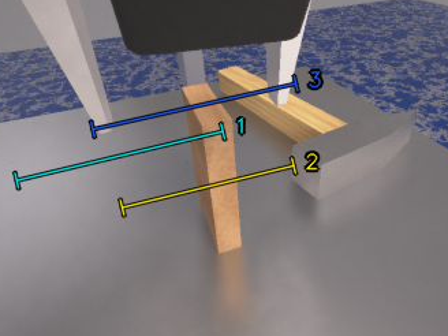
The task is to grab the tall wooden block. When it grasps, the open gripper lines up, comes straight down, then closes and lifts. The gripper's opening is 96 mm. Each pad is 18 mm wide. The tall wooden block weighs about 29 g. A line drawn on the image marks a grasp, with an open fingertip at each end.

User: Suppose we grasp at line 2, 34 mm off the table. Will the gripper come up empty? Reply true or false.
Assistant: false
